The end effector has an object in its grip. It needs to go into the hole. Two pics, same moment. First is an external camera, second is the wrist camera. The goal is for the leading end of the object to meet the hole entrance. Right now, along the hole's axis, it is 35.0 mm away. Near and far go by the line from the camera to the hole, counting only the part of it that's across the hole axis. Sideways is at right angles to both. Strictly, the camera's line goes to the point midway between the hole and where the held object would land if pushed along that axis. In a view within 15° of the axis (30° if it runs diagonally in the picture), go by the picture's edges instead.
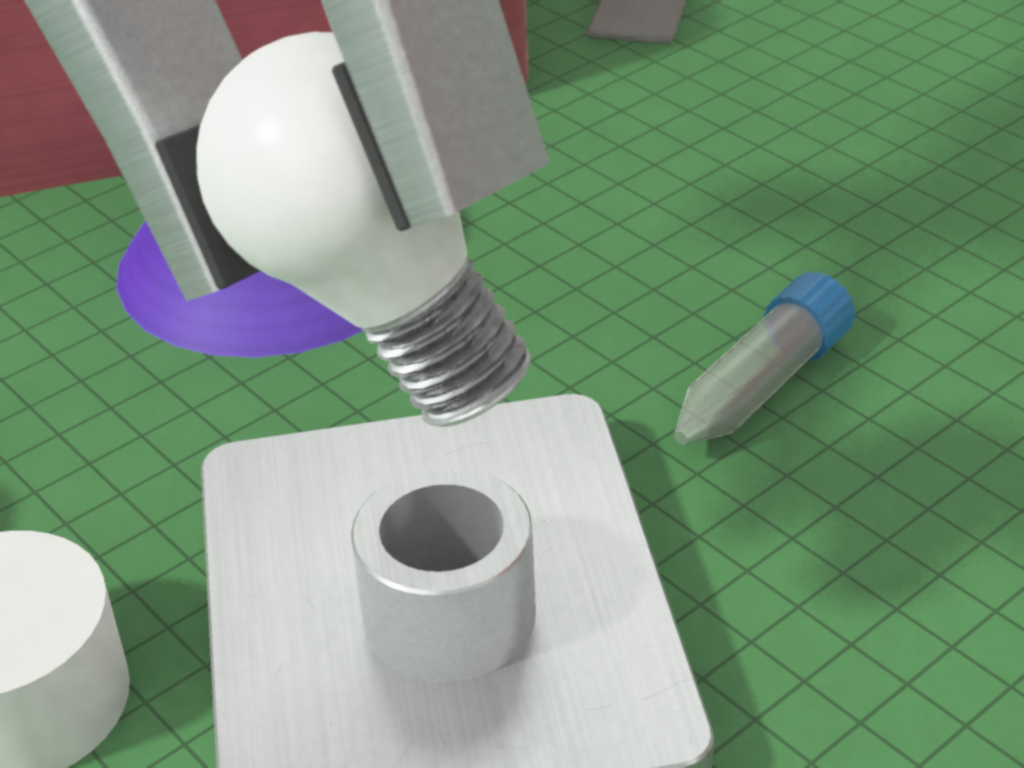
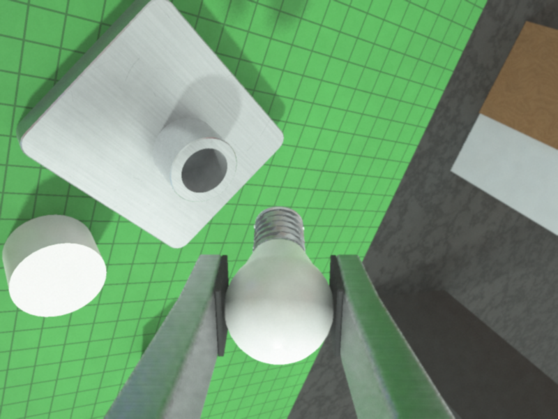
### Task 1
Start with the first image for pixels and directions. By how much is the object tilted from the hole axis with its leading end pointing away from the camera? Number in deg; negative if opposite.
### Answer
-14
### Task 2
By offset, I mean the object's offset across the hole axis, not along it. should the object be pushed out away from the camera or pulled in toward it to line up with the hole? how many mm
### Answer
pushed out away from the camera, 11.0 mm
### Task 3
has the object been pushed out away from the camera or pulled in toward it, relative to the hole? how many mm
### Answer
pulled in toward the camera, 11.0 mm
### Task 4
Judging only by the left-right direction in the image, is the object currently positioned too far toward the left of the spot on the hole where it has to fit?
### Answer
No
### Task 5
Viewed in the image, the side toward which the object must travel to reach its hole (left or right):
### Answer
Left
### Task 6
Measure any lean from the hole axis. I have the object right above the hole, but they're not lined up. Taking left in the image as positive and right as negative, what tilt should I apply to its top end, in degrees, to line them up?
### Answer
-28°
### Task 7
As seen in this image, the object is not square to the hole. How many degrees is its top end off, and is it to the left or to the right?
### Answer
28 degrees, to the left
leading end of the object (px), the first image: (479, 388)
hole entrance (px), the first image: (441, 526)
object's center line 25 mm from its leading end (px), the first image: (375, 235)
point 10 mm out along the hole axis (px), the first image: (437, 477)
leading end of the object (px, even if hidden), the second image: (278, 224)
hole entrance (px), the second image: (204, 171)
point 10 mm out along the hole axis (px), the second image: (216, 183)
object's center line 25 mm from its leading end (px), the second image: (278, 278)
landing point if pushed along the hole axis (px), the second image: (233, 176)
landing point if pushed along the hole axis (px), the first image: (491, 576)
